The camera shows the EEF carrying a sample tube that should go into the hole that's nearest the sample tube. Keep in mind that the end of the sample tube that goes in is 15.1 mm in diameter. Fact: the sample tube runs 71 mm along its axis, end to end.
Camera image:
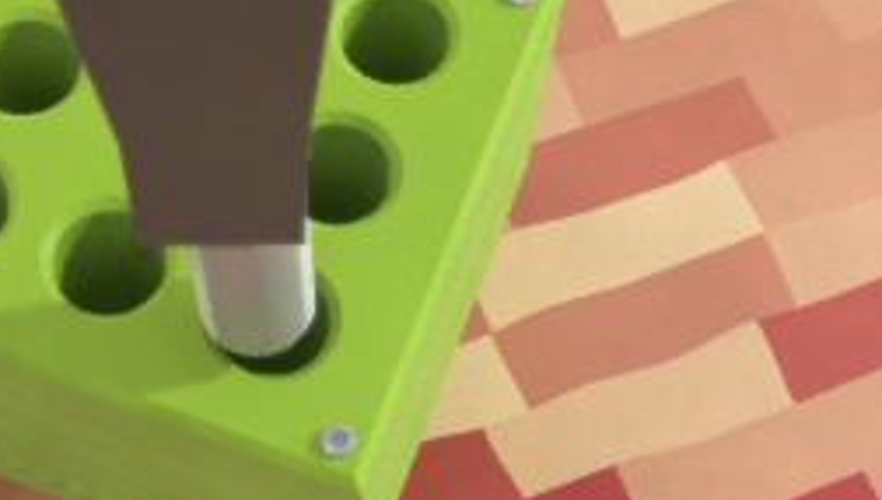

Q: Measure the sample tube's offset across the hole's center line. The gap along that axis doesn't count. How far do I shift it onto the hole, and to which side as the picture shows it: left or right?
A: 2 mm to the right
